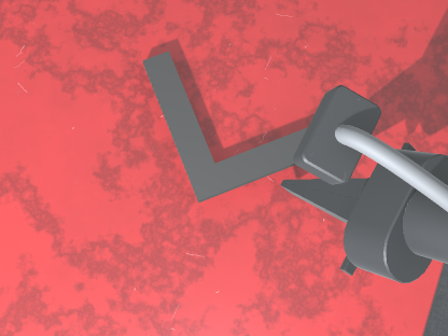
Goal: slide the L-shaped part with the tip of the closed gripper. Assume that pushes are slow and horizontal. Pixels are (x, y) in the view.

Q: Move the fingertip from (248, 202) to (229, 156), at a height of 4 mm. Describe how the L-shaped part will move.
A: It slides along with almost no turn.

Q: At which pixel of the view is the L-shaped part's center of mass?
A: (222, 139)

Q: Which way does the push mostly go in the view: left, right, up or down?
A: up
